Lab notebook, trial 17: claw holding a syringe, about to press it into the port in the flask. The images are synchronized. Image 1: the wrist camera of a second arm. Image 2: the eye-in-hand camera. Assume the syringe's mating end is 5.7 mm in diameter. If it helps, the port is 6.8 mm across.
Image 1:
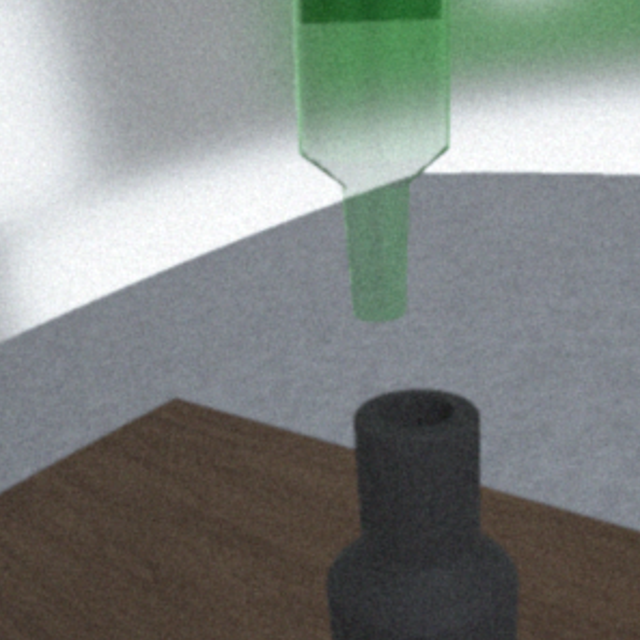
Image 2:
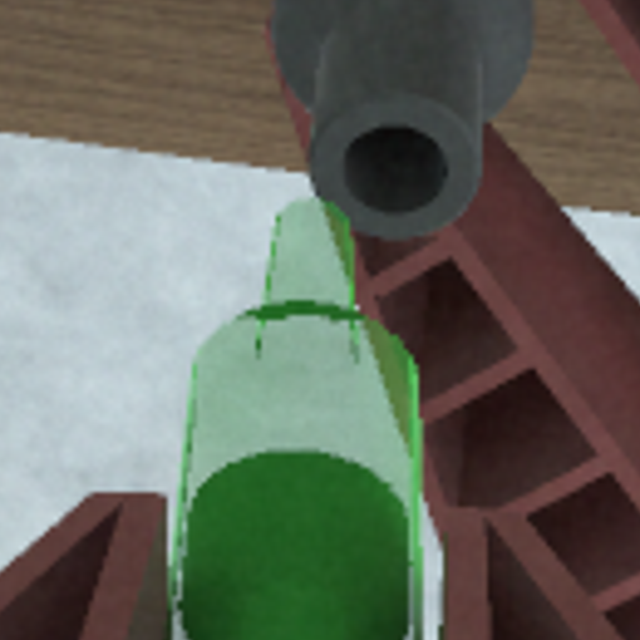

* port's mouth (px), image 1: [416, 410]
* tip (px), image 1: [379, 313]
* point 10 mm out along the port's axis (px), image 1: [413, 301]
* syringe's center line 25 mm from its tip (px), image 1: [371, 27]
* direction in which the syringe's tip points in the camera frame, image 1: [0.00, 0.86, 0.50]
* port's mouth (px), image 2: [394, 170]
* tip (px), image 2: [312, 228]
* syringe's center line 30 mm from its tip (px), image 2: [295, 592]
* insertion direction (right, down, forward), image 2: [0.02, -0.50, 0.87]
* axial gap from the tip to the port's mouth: 8.0 mm
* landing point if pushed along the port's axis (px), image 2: [320, 157]
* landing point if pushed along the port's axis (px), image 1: [383, 396]

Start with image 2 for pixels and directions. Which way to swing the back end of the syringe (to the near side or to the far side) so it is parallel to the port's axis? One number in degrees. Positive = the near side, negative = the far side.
+2

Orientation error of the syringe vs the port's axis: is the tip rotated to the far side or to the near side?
near side

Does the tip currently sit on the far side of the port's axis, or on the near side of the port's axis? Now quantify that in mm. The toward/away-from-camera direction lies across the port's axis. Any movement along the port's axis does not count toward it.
near side, 0.5 mm

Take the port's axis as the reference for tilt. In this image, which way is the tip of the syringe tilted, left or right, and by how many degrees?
Left, 2 degrees
